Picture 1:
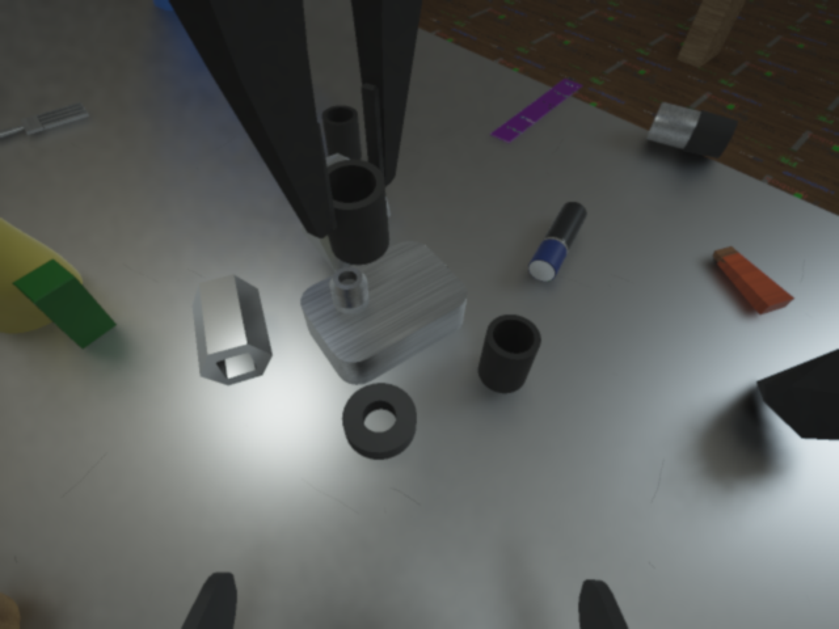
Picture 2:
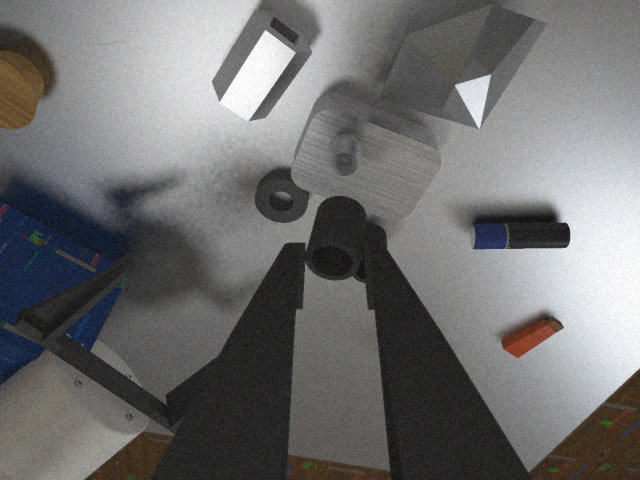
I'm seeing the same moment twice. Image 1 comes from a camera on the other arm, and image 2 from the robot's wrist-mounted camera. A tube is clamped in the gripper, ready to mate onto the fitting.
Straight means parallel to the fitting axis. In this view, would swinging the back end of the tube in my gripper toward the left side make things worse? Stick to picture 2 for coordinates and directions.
Yes
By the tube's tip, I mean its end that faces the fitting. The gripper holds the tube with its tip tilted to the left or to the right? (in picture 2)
The tip is tilted to the right.
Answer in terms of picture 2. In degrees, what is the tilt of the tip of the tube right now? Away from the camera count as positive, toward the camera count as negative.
-3°
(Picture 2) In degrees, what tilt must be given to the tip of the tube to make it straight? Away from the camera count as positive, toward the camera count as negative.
+3°
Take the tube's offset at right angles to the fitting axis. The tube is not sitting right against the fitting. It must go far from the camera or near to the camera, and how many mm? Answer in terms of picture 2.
Near to the camera, by 9 mm.
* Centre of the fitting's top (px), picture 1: (347, 278)
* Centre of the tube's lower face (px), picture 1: (360, 241)
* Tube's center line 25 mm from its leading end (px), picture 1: (351, 190)
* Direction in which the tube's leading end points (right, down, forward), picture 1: [0.01, 0.50, 0.87]
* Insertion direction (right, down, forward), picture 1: [-0.01, 0.59, 0.80]
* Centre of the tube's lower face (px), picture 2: (341, 215)
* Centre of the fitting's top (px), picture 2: (344, 164)
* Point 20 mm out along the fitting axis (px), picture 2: (343, 189)
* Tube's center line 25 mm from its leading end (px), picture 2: (333, 256)
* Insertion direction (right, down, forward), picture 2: [0.06, -0.64, 0.77]
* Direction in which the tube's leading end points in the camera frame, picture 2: [0.17, -0.67, 0.72]
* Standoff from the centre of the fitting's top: 26 mm
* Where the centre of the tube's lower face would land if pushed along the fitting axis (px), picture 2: (343, 182)
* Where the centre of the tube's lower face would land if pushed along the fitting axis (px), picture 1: (365, 288)
